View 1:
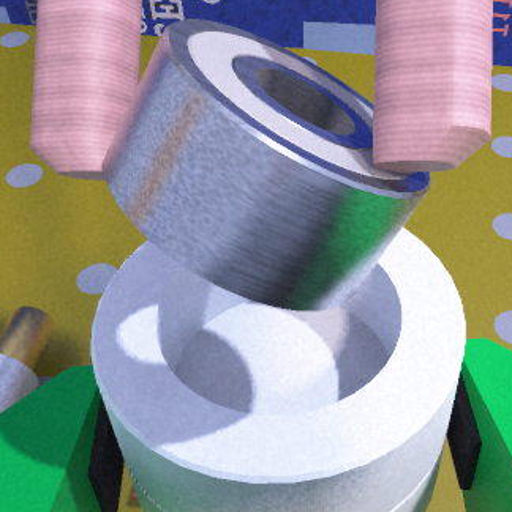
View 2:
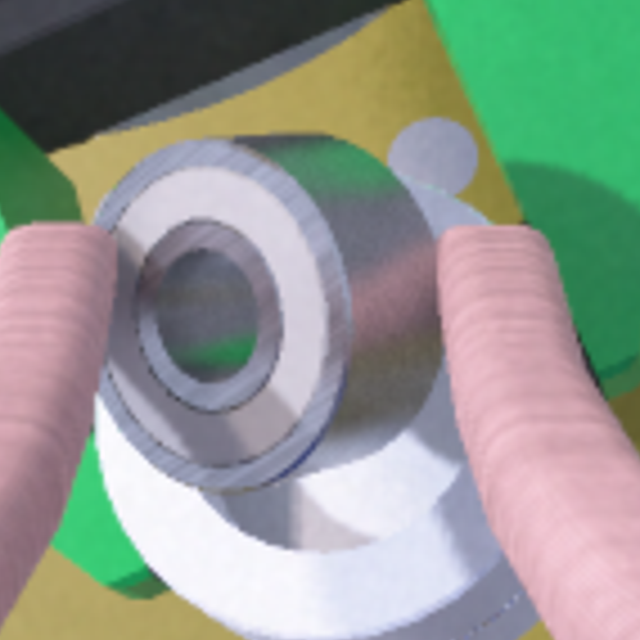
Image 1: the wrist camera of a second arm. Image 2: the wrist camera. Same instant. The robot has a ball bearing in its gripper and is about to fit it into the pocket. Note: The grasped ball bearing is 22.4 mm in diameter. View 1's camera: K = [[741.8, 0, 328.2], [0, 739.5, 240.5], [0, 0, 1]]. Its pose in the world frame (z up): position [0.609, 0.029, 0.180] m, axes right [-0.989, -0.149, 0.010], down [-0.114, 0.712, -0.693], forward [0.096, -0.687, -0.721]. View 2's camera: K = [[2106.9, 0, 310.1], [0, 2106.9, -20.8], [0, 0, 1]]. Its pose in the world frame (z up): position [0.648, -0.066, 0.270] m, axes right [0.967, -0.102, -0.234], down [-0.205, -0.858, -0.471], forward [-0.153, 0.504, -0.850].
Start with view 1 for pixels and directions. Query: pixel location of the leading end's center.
(240, 213)

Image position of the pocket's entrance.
(279, 310)

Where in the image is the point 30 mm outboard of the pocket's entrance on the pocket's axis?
(262, 16)

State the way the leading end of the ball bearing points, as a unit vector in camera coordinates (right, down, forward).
[-0.50, 0.76, 0.42]

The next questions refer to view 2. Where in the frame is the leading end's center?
(308, 298)

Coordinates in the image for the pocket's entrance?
(324, 391)

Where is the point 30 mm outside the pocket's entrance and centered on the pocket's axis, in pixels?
(217, 259)

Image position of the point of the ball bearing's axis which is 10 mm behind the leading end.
(214, 314)

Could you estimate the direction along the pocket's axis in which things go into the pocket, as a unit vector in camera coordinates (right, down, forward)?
[0.22, 0.44, 0.87]

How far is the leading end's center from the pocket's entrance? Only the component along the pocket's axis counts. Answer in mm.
14.0 mm

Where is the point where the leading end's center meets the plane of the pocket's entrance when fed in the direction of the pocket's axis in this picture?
(350, 356)

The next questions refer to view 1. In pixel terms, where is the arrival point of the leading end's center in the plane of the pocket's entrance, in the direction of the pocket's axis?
(251, 325)

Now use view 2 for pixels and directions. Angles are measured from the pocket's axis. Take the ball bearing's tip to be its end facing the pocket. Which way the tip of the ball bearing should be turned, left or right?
It should be turned to the left.

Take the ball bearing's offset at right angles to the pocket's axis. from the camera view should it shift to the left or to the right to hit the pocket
to the left

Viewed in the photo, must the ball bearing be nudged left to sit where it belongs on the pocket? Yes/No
Yes

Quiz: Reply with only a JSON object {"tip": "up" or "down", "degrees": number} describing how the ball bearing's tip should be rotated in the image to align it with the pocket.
{"tip": "down", "degrees": 20.1}

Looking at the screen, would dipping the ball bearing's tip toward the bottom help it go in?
Yes

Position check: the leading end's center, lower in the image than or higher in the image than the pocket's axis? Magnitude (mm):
Higher, 2.5 mm

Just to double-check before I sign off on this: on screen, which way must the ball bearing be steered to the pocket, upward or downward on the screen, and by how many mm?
Downward, 2.5 mm
